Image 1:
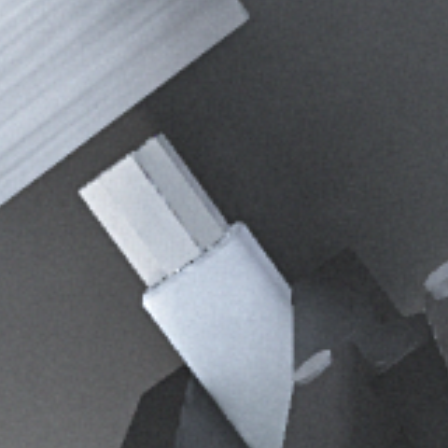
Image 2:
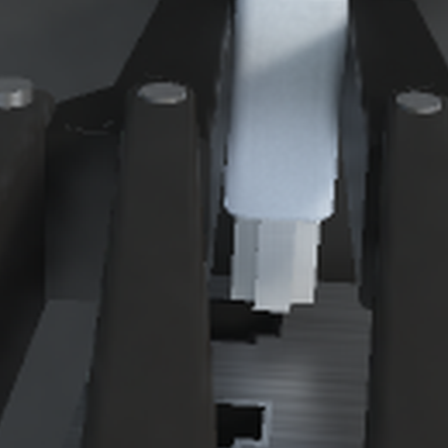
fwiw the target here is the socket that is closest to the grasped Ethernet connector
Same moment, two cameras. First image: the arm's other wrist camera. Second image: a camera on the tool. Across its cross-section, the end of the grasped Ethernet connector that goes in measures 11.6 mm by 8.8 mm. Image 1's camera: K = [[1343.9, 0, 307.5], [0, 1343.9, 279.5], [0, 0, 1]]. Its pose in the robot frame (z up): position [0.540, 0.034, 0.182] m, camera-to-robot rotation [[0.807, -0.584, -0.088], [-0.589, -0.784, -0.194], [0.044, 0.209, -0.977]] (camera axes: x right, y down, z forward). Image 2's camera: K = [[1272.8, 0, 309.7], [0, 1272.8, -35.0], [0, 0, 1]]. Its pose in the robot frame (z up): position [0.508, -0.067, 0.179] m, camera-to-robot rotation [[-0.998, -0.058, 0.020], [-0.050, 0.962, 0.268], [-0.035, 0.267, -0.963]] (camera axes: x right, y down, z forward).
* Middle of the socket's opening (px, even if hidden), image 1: [131, 101]
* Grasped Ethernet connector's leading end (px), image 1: [120, 160]
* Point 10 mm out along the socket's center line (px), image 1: [180, 166]
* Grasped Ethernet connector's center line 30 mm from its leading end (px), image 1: [260, 353]
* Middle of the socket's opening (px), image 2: [233, 316]
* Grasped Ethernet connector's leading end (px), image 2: [272, 289]
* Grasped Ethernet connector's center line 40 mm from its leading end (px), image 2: [289, 30]
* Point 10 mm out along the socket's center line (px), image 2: [235, 254]
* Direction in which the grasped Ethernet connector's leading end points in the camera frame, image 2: [-0.07, 0.95, 0.32]
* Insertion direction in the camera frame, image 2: [-0.05, 0.96, 0.27]
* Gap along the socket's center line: 5.0 mm
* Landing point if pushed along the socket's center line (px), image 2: [271, 320]
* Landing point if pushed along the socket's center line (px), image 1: [95, 128]
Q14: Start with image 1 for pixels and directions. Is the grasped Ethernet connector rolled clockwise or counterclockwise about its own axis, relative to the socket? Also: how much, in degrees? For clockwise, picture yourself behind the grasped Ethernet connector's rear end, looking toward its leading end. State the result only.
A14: Counterclockwise, 3°
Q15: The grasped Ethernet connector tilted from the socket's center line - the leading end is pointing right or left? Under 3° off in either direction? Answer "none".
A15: none
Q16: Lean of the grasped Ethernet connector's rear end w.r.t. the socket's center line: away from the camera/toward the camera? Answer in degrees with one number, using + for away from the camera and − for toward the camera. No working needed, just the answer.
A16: -3
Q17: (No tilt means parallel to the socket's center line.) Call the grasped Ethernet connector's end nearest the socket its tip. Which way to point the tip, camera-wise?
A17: Toward the camera.
